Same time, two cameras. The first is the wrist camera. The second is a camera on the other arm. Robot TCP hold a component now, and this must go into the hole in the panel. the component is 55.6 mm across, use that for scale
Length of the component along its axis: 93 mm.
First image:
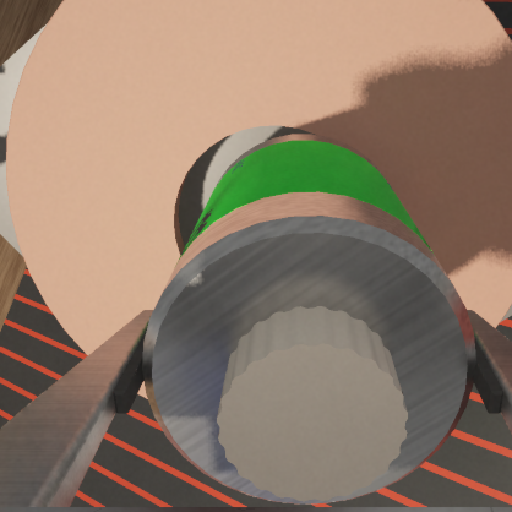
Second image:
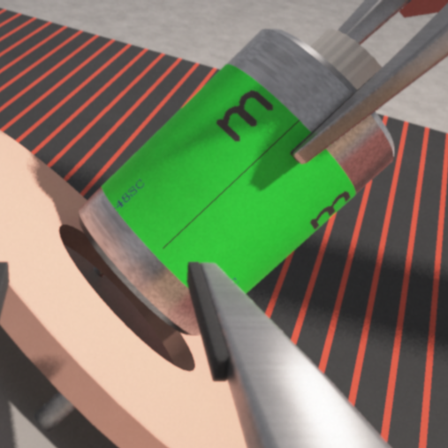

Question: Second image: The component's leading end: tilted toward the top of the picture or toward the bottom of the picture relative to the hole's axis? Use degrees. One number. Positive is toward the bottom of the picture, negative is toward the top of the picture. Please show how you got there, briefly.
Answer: Leading end at x=135, y=274
50 mm back along its center line: x=251, y=165
If it were straight, that would be at x=252, y=165
The difference has a component of 0.8 px toward the top of the picture
At about 3.25 px/mm, that's 0.8 / 3.25 = 0.2 mm
Its tail end leans asin(0.2 / 50) = 0° that way
Answer: 0
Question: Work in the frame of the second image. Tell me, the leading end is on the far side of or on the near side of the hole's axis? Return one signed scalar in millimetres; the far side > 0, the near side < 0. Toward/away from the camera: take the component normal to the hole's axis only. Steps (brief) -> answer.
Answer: The second image: leading end at x=135, y=274, hole at x=128, y=295
The first image: leading end at x=302, y=230, hole at x=275, y=229
Let g be the gap along the axis, d the offset away from the second image's camera, and s the offset downward in the second image
s ≈ -3.2 mm
In the second image it looks 6.2 mm out along the axis: 0.98 g + 0.2 d = 6.2
In the first image it looks 8.0 mm across the axis (right is positive): 0.99 d - 0.1 s = 8.0
Solving: g = 4.7 mm, d = 7.8 mm
Answer: 7.8
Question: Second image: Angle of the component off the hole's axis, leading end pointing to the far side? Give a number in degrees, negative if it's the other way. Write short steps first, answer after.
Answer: If it were straight, the component would be seen about 80° from end-on
It's seen about 81° from end-on
Its tail end leans 81 - 80 = 1° to the far side, so its leading end points to the near side
Answer: -1
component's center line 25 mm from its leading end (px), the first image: x=304, y=260
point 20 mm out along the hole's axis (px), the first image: x=272, y=251
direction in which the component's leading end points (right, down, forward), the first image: [-0.02, -0.40, 0.92]
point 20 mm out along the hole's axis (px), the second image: x=175, y=251
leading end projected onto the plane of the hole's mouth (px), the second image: x=124, y=284
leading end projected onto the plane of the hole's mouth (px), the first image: x=302, y=225
